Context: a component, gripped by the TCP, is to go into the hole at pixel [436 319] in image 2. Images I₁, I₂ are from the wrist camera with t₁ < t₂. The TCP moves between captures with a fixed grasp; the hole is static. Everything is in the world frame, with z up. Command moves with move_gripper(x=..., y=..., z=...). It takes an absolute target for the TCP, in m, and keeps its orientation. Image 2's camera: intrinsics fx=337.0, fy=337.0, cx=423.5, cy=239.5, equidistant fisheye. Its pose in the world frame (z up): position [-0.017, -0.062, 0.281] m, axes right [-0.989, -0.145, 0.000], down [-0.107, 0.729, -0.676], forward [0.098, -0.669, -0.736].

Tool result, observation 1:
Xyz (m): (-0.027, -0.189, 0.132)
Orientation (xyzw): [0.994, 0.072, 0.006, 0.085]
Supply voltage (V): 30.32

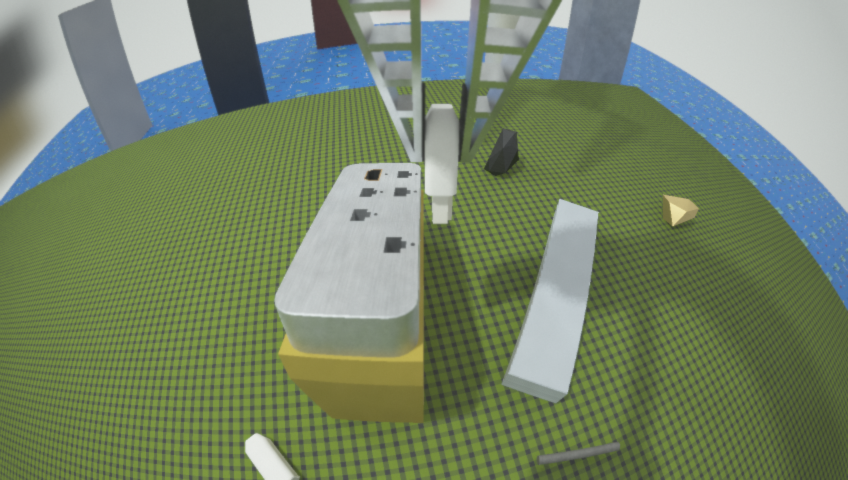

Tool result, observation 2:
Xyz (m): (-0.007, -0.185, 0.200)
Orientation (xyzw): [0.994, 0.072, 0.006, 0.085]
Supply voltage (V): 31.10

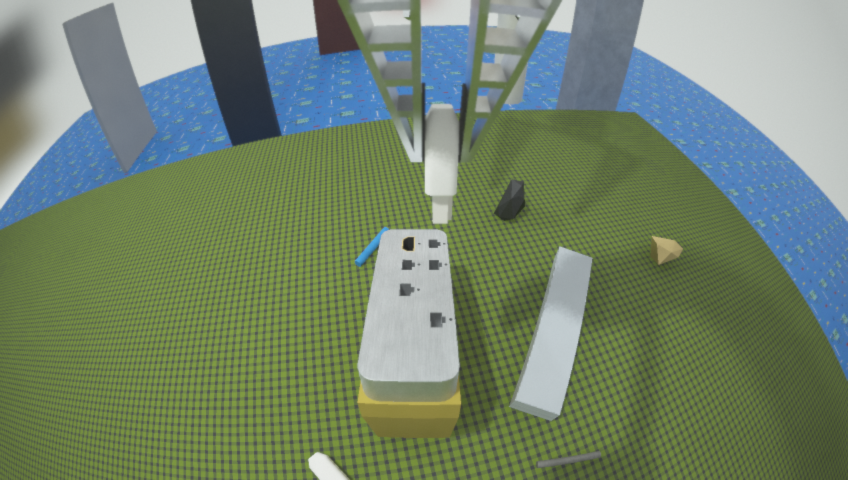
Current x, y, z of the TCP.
(-0.007, -0.185, 0.200)
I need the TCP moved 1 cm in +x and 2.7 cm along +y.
move_gripper(x=0.003, y=-0.158, z=0.200)
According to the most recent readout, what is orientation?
[0.994, 0.072, 0.006, 0.085]
